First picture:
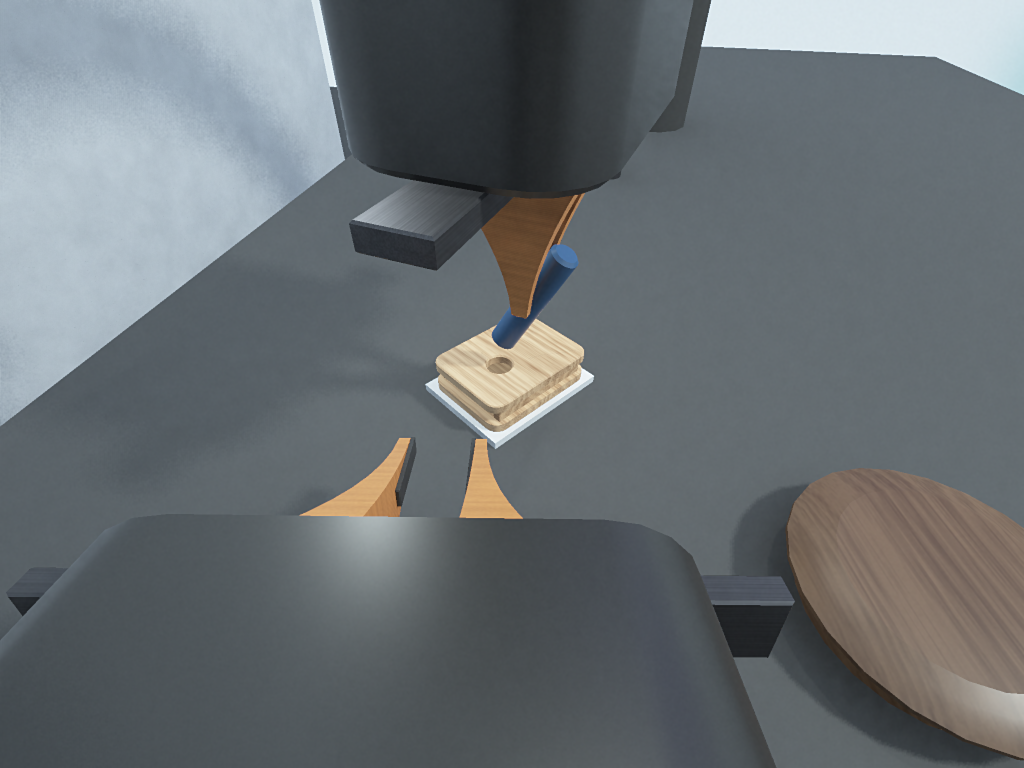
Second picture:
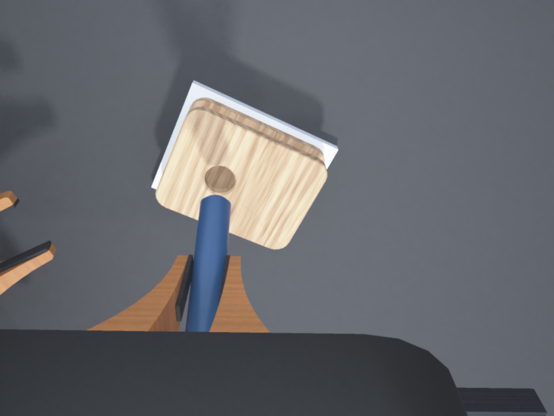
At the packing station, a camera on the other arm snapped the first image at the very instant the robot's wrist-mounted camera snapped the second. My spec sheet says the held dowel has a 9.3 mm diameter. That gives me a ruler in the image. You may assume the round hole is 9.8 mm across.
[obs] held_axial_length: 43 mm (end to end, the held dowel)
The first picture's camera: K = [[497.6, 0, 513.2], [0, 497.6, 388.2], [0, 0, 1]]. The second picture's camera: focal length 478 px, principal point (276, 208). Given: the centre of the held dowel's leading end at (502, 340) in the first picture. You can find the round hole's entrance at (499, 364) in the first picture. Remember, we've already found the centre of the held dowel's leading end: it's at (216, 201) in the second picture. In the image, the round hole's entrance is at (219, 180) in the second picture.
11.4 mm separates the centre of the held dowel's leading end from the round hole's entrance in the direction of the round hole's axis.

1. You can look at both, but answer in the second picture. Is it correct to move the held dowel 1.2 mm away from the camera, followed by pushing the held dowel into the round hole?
No. That move goes the wrong way. Swing the held dowel's back end 6 deg left and 28 deg towards the camera, pivoting on its tip. Shift the held dowel 1.2 mm towards the camera. Then guide it straight in.
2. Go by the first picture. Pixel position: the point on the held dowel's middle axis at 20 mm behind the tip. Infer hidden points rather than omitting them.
(529, 304)
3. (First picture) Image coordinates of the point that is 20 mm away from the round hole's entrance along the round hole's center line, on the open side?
(498, 319)
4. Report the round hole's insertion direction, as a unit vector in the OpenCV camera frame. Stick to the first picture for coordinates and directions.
[-0.01, 0.73, 0.68]
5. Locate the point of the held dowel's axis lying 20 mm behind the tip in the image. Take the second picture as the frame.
(210, 262)
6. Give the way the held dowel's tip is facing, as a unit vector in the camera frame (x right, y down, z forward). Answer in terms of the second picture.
[0.02, -0.86, 0.52]
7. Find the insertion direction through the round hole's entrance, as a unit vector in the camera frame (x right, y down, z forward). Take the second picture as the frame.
[0.00, -0.50, 0.86]
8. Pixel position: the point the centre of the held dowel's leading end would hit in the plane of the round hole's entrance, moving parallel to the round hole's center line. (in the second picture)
(219, 183)
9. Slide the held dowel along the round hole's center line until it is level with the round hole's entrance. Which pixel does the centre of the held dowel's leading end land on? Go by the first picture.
(502, 364)
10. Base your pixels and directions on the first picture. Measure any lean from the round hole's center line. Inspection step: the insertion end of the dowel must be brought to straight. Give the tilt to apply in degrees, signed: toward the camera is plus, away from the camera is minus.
13°
